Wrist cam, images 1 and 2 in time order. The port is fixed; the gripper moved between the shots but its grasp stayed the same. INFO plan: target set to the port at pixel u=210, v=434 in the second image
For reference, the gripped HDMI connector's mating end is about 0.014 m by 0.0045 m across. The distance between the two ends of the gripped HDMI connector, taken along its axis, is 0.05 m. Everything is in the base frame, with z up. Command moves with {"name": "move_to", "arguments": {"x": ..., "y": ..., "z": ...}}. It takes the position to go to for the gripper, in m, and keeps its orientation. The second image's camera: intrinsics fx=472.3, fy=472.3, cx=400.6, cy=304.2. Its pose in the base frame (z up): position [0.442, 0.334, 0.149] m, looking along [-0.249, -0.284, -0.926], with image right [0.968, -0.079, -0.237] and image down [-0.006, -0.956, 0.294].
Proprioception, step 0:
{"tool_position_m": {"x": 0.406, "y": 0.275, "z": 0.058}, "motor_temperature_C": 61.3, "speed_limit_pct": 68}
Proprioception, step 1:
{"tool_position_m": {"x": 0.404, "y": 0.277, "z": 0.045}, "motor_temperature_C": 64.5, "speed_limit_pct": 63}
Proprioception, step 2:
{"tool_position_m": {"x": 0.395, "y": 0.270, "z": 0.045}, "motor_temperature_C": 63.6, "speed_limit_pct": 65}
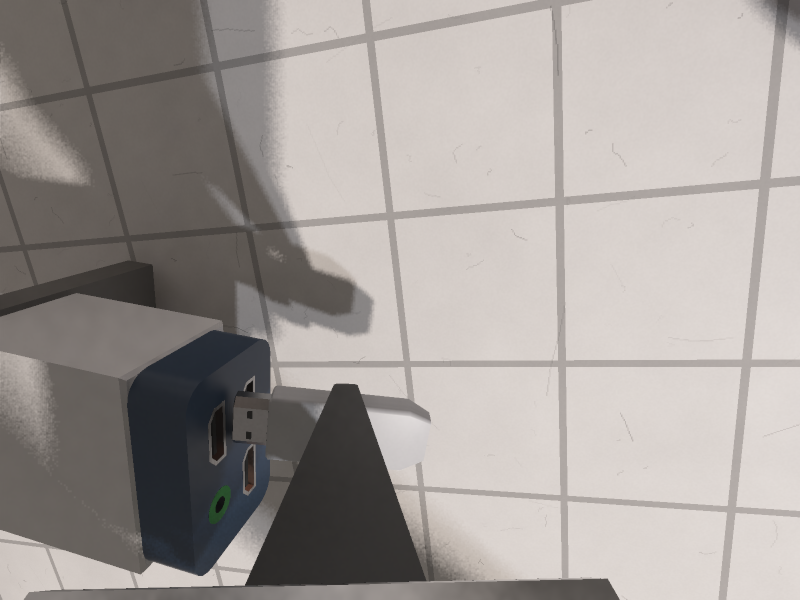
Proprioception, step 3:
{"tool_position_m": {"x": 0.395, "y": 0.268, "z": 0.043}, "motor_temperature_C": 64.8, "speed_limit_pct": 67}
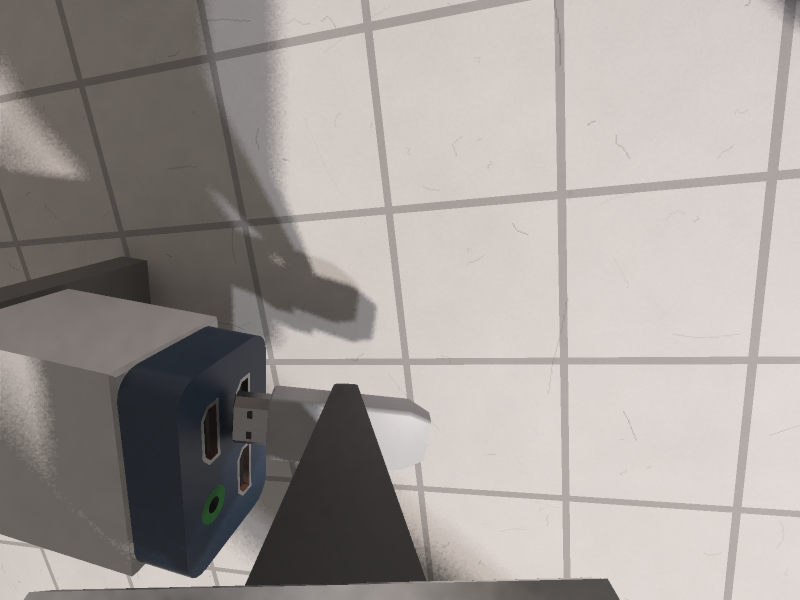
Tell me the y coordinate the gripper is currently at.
0.268 m

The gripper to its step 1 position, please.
{"name": "move_to", "arguments": {"x": 0.404, "y": 0.277, "z": 0.045}}
